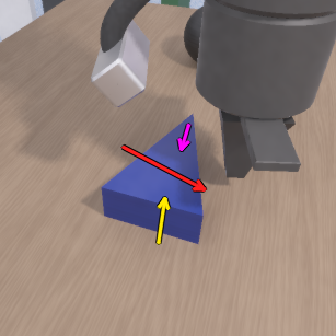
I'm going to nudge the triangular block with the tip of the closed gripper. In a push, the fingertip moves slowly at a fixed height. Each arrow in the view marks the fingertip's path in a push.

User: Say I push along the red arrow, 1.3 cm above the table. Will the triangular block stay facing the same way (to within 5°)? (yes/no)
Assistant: no
